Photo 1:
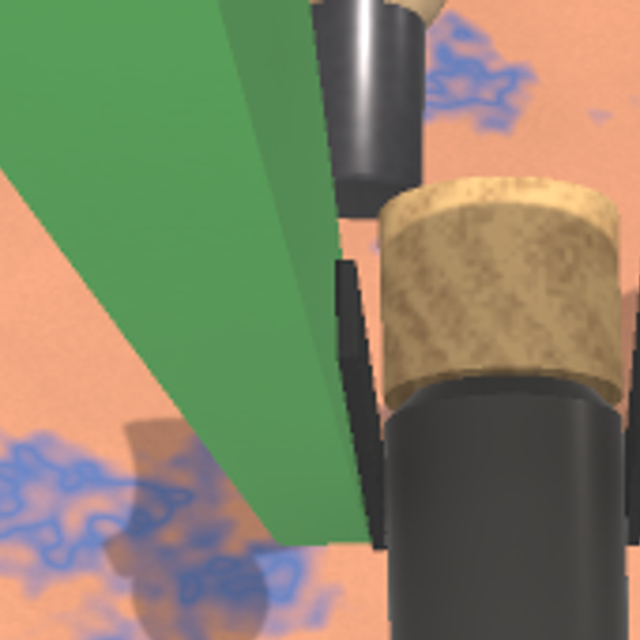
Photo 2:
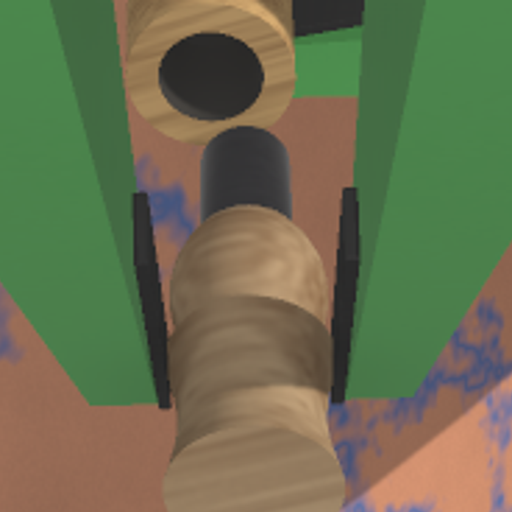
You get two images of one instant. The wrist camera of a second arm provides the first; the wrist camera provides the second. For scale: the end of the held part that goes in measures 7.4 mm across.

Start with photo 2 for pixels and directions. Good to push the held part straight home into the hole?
Not yet. Tilt the held part's tail end 2° to the far side, pivoting on its tip. Shift the held part 2.6 mm left and 7.5 mm to the near side. Then guide it straight in.
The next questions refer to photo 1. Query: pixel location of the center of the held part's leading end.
(357, 200)
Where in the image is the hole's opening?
(498, 217)
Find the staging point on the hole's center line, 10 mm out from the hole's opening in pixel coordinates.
(494, 40)
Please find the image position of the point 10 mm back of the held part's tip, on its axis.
(359, 22)
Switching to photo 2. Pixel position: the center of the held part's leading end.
(245, 161)
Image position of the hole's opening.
(211, 77)
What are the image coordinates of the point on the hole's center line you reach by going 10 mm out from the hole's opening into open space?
(212, 164)
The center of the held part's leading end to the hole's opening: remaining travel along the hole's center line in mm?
1.0 mm
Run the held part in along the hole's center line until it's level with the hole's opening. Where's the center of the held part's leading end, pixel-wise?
(245, 153)
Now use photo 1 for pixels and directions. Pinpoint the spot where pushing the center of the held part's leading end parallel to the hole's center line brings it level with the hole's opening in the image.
(357, 218)
